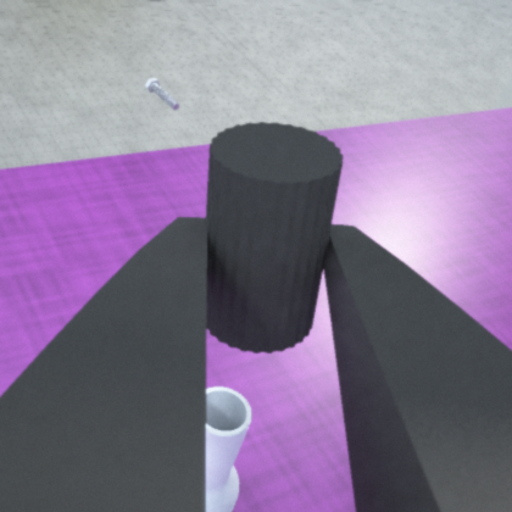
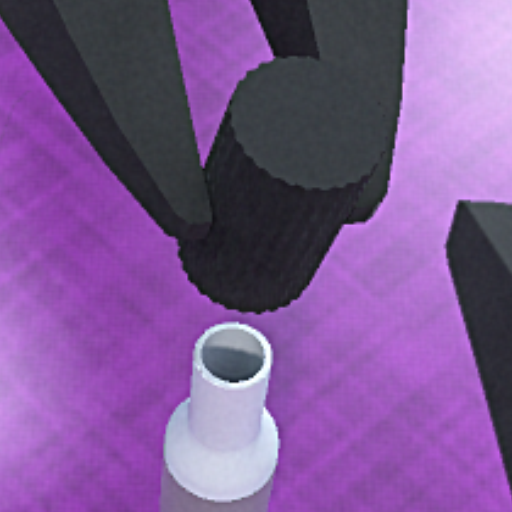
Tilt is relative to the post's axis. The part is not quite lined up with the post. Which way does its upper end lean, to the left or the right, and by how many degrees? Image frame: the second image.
To the right, 10°

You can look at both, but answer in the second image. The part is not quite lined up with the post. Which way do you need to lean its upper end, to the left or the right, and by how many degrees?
To the left, 10°

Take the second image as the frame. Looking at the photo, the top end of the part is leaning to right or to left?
right

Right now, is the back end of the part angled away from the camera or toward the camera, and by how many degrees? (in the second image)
Toward the camera, 3 degrees
